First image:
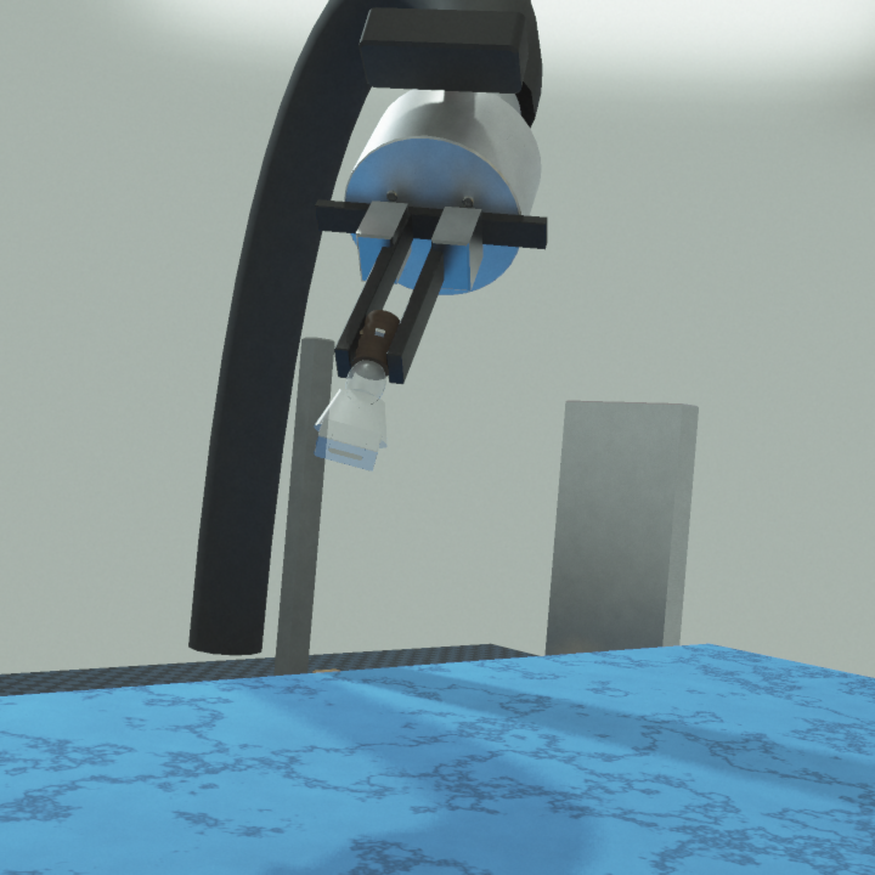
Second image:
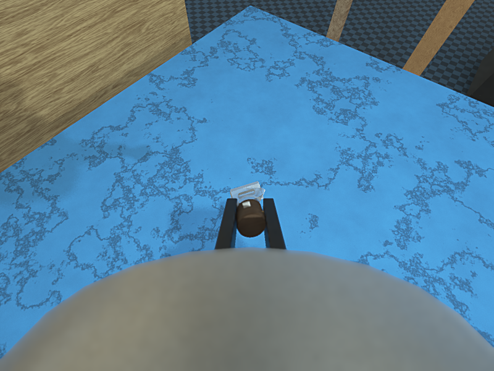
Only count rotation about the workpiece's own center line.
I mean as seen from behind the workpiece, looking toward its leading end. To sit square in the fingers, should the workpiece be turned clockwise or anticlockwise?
clockwise

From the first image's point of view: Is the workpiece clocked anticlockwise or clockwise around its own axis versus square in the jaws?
clockwise

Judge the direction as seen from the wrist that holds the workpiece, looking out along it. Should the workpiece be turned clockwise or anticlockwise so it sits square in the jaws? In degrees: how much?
clockwise, 16°
